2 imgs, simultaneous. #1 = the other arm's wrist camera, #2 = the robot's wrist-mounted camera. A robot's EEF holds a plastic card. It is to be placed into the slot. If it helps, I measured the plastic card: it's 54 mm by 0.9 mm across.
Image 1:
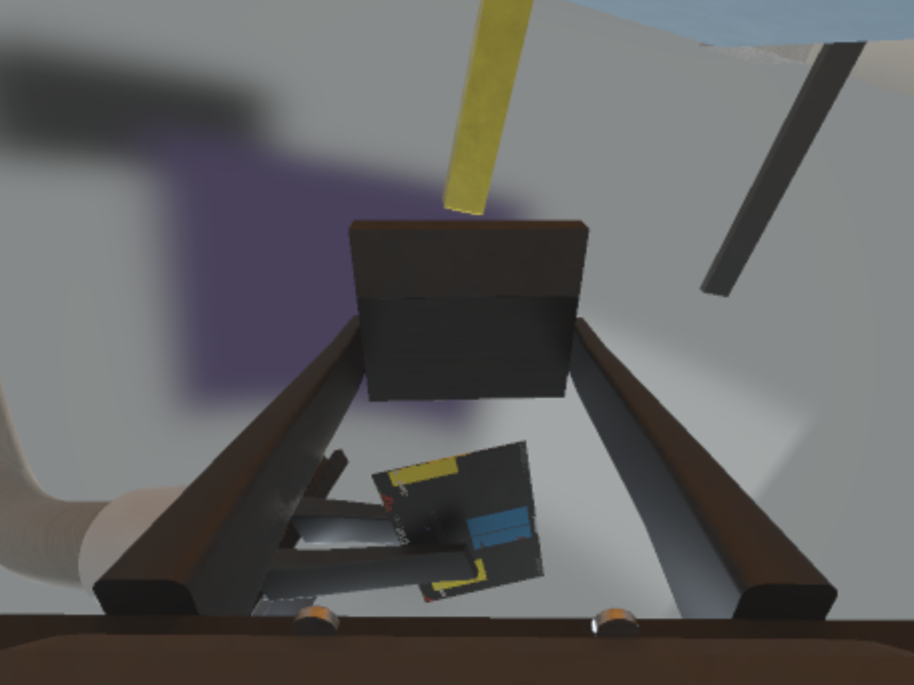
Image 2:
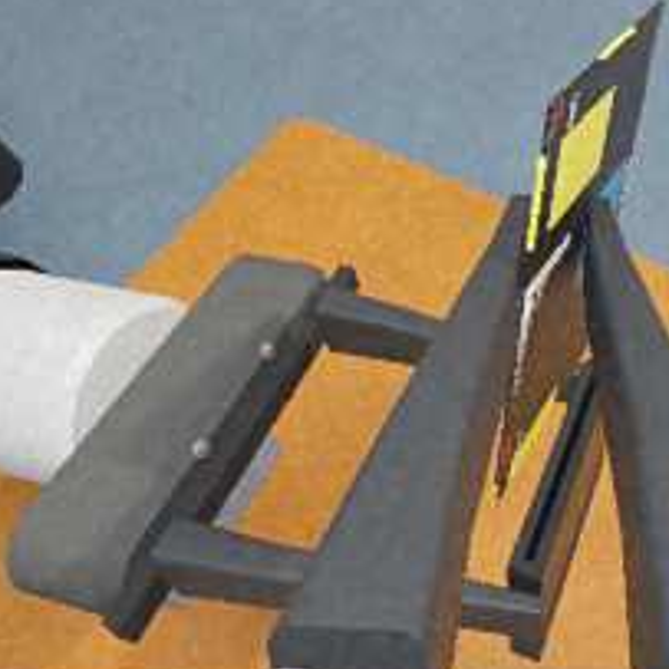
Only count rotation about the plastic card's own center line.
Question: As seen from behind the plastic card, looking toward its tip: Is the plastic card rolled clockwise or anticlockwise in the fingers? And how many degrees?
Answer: Clockwise, 21°
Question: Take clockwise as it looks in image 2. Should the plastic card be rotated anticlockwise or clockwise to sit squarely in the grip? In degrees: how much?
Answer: Anticlockwise, 21°
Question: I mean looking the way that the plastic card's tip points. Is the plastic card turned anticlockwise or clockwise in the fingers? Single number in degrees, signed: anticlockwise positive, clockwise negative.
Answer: -21
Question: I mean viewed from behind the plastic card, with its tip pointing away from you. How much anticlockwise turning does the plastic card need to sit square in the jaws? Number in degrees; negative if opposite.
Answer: 21
